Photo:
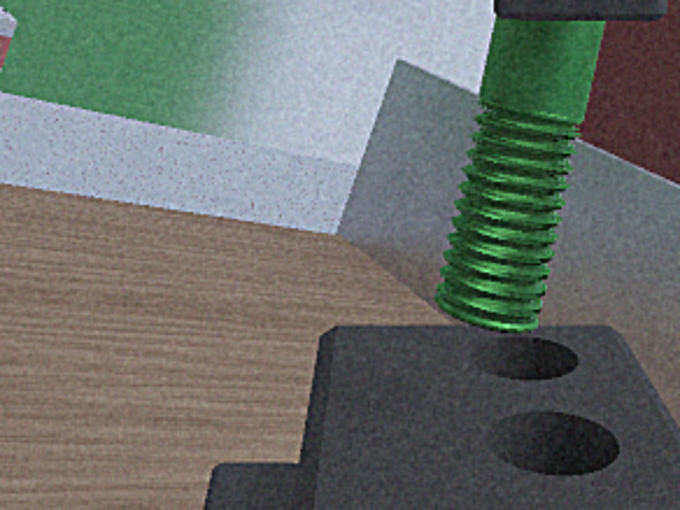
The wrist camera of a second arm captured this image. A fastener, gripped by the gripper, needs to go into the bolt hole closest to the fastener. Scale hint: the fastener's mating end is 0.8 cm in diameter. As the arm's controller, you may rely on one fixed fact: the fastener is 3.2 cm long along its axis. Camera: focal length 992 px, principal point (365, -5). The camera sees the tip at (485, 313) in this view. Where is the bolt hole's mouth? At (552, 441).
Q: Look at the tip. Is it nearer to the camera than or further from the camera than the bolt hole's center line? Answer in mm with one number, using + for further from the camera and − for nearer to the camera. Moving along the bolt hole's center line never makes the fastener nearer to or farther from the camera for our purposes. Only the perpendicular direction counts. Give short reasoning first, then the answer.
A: Tip at (485, 313), bolt hole at (552, 441)
Gap along the axis ≈ 8.7 mm
Pushed straight in, it lands at (485, 429)
Its miss has a component of 7.3 px further from the camera
Scale that way ≈ 6.7 px/mm
Offset = 7.3 / 6.7 = 1.1 mm
Answer: 1.1

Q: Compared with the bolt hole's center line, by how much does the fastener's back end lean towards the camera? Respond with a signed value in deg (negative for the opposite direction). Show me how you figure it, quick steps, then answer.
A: If it were straight, the fastener would be seen about 70° from end-on
It's seen about 74° from end-on
Its back end leans 74 - 70 = 4° further from the camera, so its tip points nearer to the camera
Answer: -4

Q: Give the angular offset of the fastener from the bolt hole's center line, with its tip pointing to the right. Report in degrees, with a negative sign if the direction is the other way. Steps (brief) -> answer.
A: Tip at (485, 313)
20 mm back along its center line: (544, 46)
If it were straight, that would be at (484, 40)
The difference has a component of 59.8 px to the right
At about 13.95 px/mm, that's 59.8 / 13.95 = 4.3 mm
Its back end leans asin(4.3 / 20) = 12° that way, so its tip points to the left
Answer: -12

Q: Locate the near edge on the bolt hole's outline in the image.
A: (554, 475)

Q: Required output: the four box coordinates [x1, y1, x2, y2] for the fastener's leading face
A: [433, 294, 537, 334]
